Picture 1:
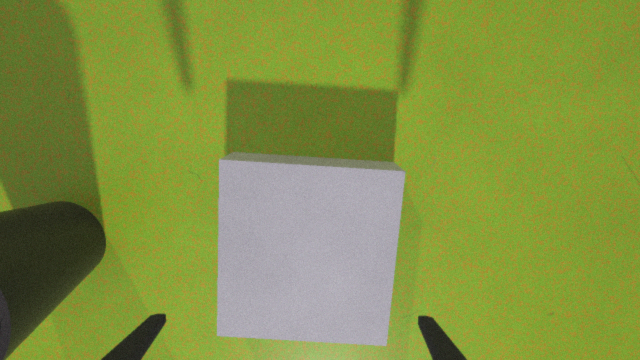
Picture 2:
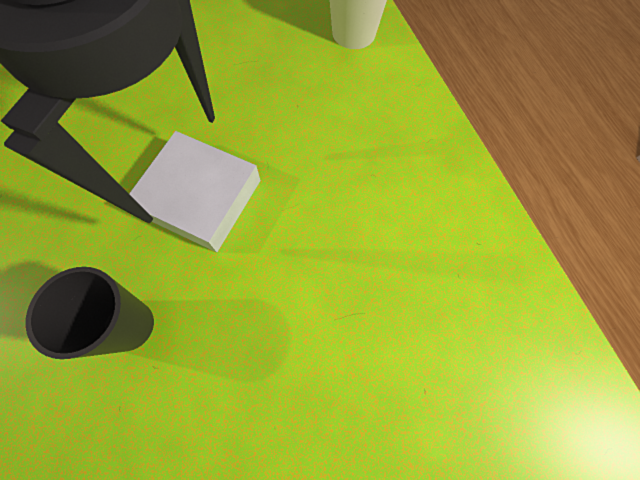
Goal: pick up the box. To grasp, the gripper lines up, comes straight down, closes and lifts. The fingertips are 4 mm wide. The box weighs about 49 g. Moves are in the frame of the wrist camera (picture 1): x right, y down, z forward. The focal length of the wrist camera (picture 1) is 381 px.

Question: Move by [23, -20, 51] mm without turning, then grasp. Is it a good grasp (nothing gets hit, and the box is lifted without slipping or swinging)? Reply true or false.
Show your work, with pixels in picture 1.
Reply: Open fingertips: [253, 240] and [438, 242]
Their height above the table: 12 mm
Way in: a finger hits the box at [247, 249].
Answer: false

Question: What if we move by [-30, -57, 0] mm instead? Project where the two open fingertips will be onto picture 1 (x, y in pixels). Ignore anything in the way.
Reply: [84, 162] and [336, 164]

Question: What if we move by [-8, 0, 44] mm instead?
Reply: [185, 285] and [377, 286]

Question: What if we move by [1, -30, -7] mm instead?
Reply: [161, 240] and [425, 242]

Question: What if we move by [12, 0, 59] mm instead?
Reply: [235, 277] and [412, 278]
